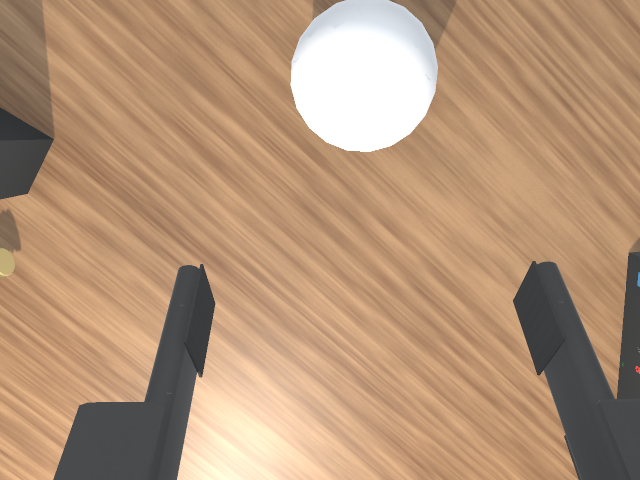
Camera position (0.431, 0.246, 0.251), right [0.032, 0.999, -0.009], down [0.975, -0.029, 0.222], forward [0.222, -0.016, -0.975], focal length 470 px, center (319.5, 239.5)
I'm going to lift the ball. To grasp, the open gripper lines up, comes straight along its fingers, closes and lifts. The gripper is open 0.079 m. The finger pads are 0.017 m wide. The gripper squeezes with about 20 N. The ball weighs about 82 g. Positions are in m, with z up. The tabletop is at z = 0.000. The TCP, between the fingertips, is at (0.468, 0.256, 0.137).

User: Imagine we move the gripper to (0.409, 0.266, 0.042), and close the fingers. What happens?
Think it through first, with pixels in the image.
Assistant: Open fingertips: (274, 80) and (462, 77)
Their height above the table: 0.042 m
Way in: clear.
The fingers overlap it by 0.023 m from their tips.
Width at the pads: 0.060 m
Once gripped, the pads press on it about 15° from head-on.
Weight: about 82 g
Center of mass: (363, 77)
The pads can hold that.
Answer: It's held firmly, and lifts cleanly.
